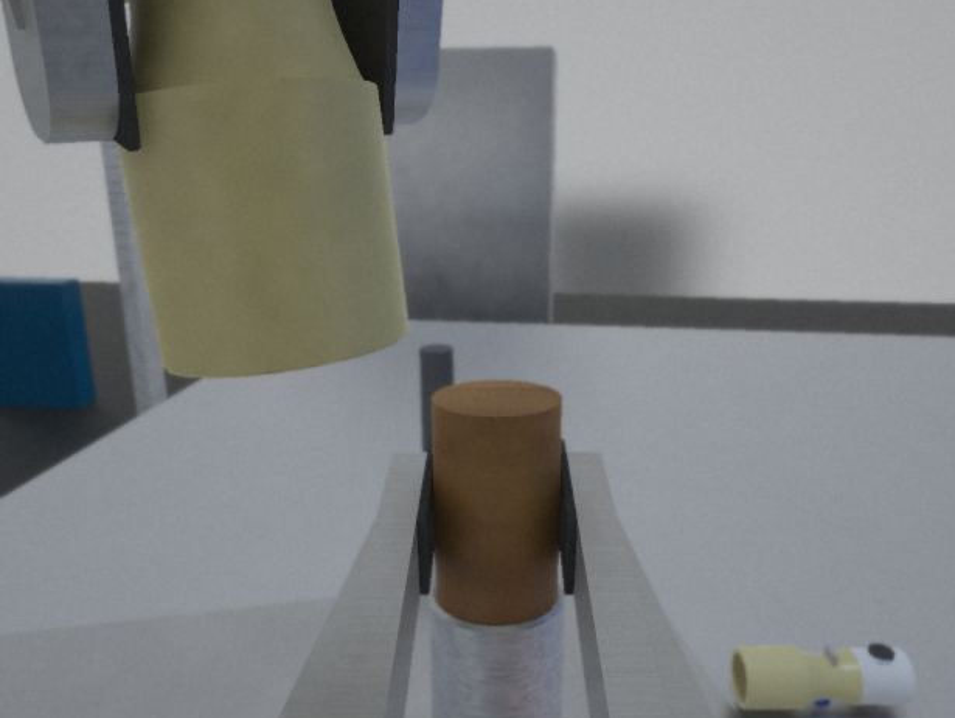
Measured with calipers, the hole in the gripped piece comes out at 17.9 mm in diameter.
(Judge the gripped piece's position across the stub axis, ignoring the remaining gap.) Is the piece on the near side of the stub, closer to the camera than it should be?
Yes
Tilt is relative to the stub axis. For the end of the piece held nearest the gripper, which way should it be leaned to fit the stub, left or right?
right
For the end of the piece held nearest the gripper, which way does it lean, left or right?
left
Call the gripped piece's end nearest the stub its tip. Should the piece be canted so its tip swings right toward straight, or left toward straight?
Left
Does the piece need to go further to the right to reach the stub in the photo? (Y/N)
Y
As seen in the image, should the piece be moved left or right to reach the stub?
Right
